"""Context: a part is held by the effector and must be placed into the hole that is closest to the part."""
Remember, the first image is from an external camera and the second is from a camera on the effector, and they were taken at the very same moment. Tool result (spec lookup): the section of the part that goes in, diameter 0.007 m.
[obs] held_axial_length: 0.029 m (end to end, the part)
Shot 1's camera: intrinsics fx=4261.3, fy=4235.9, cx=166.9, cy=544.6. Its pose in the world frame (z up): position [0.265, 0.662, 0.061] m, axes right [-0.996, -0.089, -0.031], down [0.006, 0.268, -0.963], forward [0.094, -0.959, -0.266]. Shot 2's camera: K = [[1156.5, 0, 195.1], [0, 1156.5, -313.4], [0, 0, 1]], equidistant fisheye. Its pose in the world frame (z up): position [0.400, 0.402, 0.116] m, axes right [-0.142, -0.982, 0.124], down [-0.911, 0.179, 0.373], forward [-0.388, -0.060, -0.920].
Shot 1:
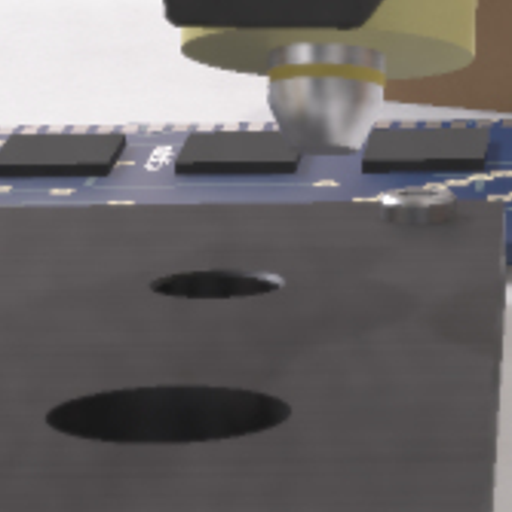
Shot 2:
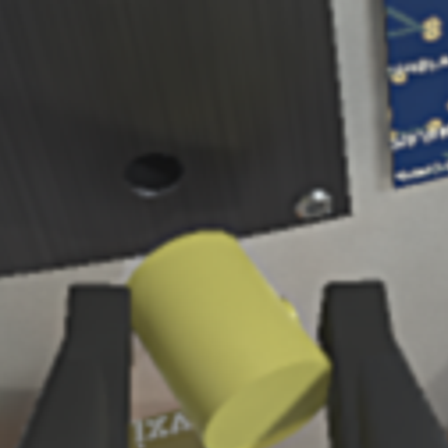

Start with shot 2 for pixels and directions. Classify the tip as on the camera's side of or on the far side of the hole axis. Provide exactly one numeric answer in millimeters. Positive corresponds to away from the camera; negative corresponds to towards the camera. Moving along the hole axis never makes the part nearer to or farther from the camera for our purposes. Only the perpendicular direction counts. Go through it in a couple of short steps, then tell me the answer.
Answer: Shot 2: tip at (163, 252), hole at (154, 174)
Shot 1: tip at (323, 150), hole at (216, 284)
Let g be the gap along the axis, d the offset away from shot 2's camera, and s the offset to the right in shot 2
s ≈ -0.3 mm
In shot 2 it looks 10.7 mm out along the axis: 0.72 g + 0.69 d = 10.7
In shot 1 it looks 6.6 mm across the axis (right is positive): 0.99 d + 0.16 s = 6.6
Solving: g = 8.4 mm, d = 6.7 mm
Final answer: +6.7
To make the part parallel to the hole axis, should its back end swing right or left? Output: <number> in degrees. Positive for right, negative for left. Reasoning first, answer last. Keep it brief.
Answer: Tip at (163, 252)
20 mm back along its center line: (235, 358)
If it were straight, that would be at (180, 372)
The difference has a component of 56.6 px right
At about 8.37 px/mm, that's 56.6 / 8.37 = 6.8 mm
Its back end leans asin(6.8 / 20) = 20° that way, so its tip points left
Final answer: -20
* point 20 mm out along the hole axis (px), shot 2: (170, 288)
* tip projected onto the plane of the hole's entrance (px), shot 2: (156, 207)
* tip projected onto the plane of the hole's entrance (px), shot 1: (326, 285)
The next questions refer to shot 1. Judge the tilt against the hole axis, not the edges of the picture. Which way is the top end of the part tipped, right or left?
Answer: It's tipped right.
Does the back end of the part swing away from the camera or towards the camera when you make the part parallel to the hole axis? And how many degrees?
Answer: 19° towards
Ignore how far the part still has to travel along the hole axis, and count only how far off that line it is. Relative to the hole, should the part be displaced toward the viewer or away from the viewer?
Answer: Away from the viewer
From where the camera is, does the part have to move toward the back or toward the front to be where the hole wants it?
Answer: back
